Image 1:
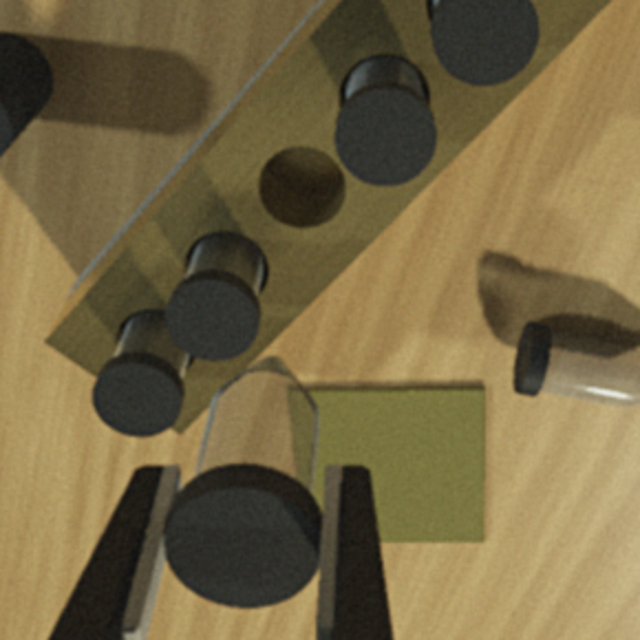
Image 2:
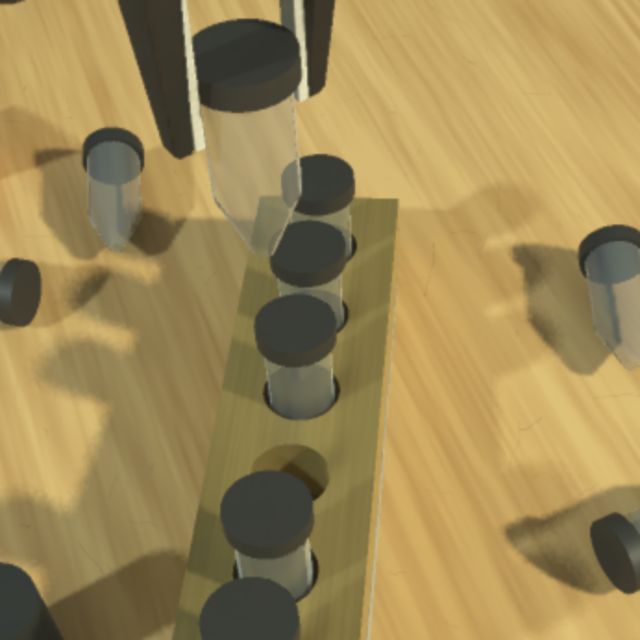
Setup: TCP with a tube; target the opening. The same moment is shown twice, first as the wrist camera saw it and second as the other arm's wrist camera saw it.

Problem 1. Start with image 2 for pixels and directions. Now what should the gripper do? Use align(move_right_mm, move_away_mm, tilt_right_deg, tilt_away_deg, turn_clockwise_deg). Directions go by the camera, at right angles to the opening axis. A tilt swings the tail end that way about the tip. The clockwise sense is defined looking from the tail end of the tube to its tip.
align(-0.2, 1.1, 0, 0, 0)
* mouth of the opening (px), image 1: (302, 188)
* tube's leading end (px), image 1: (272, 366)
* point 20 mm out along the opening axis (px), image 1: (296, 224)
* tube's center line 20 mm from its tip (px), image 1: (261, 437)
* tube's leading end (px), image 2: (264, 250)
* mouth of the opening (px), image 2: (289, 475)
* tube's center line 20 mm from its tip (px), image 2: (254, 168)
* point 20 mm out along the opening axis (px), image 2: (283, 423)
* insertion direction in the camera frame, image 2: [0.05, 0.63, 0.78]
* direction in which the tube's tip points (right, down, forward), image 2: [0.05, 0.63, 0.77]
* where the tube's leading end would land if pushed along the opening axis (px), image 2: (290, 479)
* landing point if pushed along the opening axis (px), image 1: (300, 192)
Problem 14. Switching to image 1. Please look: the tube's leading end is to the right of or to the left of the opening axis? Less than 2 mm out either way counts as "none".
none
